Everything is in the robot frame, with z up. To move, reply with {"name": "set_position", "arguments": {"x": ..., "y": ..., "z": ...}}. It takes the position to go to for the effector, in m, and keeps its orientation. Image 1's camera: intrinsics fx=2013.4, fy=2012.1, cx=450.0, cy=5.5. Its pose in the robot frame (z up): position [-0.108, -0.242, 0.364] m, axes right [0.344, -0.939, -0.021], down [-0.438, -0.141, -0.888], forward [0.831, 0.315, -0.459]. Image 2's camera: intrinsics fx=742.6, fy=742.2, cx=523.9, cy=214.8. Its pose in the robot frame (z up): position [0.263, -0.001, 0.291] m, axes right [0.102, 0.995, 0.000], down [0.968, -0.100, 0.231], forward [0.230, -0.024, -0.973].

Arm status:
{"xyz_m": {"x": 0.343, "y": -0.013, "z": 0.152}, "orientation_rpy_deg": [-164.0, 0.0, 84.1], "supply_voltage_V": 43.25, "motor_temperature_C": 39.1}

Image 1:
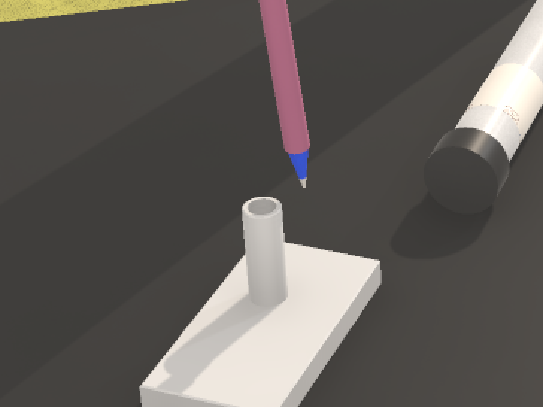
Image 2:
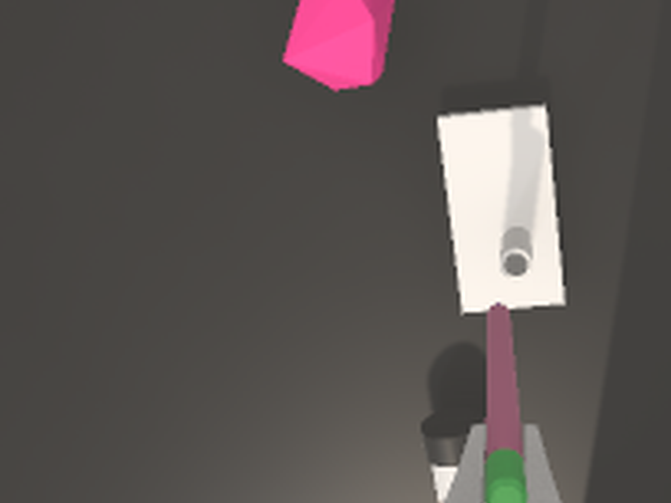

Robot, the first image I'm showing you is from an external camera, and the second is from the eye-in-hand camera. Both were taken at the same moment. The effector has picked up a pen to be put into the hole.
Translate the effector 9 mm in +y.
{"name": "set_position", "arguments": {"x": 0.343, "y": -0.004, "z": 0.152}}
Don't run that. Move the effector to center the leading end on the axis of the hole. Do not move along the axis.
{"name": "set_position", "arguments": {"x": 0.330, "y": -0.005, "z": 0.152}}
